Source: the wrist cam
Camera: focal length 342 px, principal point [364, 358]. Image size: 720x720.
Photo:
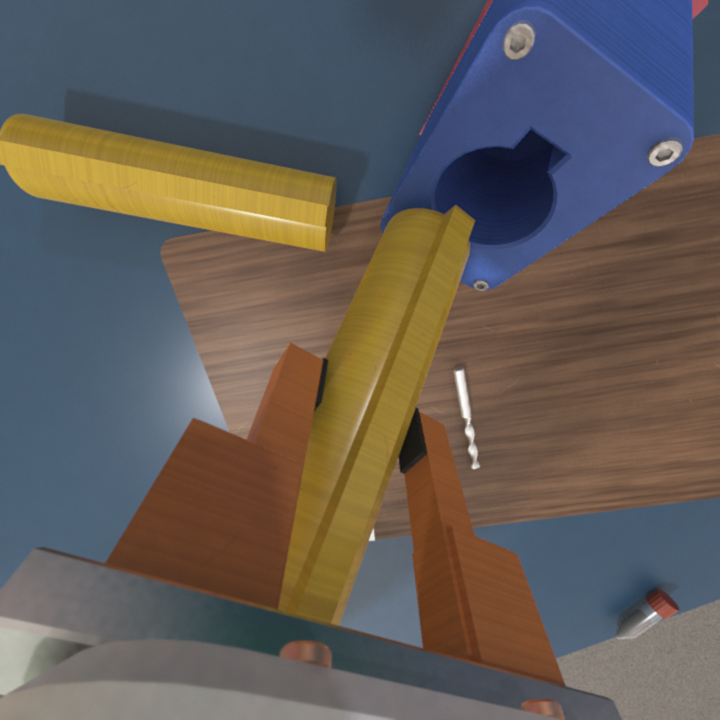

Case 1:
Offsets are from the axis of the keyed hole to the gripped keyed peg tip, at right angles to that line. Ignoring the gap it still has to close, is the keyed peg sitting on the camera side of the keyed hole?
No
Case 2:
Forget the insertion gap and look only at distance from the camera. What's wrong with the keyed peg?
Too far from the camera.
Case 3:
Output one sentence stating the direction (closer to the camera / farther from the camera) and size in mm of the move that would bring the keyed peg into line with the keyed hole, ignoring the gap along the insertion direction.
Move it 19.4 mm closer to the camera.
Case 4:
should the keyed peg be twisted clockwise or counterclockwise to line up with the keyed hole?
counterclockwise
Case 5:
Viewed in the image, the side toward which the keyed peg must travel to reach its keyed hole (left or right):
Right
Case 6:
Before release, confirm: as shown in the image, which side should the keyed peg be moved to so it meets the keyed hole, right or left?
Right
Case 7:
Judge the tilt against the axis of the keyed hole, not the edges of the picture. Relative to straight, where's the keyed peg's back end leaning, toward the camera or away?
It's leaning away from the camera.
